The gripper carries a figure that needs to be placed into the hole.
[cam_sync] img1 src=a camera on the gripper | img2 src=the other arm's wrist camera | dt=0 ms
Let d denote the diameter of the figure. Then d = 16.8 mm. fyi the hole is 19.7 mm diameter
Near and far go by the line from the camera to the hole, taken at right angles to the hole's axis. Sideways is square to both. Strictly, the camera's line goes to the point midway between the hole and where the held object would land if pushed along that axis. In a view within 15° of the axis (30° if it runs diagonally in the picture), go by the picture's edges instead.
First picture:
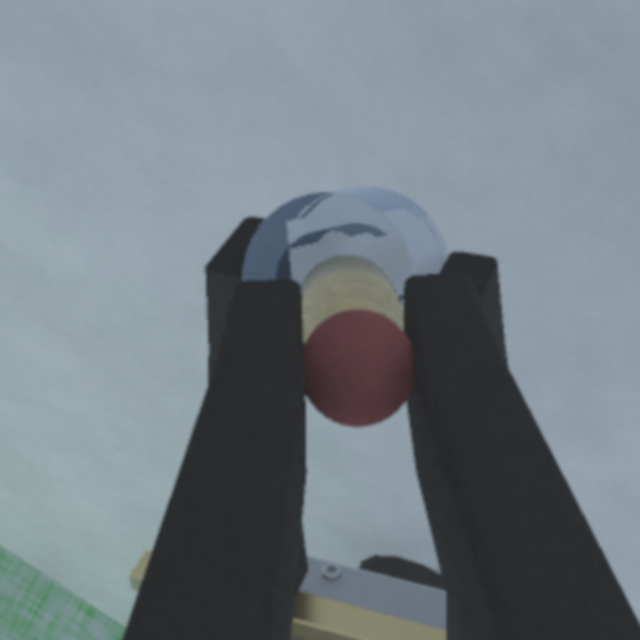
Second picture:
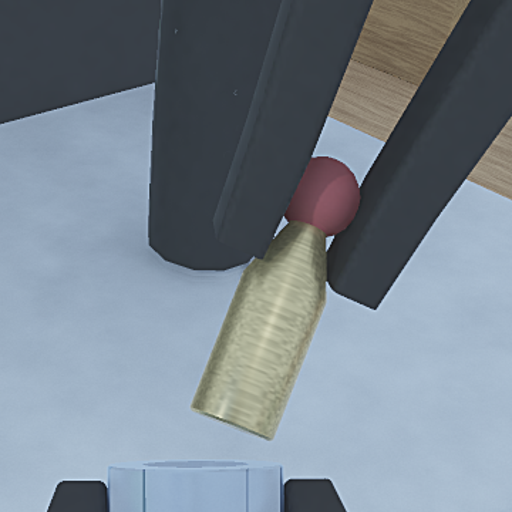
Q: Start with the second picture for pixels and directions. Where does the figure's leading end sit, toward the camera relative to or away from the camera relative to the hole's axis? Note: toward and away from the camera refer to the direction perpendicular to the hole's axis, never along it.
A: Toward
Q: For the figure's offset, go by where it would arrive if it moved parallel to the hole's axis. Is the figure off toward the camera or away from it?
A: toward
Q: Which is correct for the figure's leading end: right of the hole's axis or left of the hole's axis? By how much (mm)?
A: 7 mm right
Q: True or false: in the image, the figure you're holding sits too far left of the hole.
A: False
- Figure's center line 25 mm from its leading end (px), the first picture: (352, 334)
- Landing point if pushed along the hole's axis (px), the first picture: (360, 297)
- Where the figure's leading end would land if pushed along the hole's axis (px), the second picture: (230, 464)
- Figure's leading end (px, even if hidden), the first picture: (346, 303)
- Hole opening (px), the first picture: (326, 286)
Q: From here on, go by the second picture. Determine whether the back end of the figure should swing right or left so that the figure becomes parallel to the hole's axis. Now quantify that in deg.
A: 21.8° left
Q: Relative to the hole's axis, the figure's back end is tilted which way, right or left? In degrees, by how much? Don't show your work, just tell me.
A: 21.8° right
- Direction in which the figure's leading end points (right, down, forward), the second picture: [-0.37, 0.93, -0.05]
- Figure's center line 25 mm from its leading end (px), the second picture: (279, 301)
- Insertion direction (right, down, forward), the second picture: [0.01, 1.00, -0.01]
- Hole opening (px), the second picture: (195, 464)
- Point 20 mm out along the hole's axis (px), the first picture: (281, 302)
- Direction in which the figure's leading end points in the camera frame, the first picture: [-0.06, -0.10, 0.99]
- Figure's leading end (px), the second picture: (230, 426)
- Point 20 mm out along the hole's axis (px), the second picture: (194, 356)
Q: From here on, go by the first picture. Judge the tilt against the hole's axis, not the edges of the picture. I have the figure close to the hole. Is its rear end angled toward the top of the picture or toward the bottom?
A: Bottom
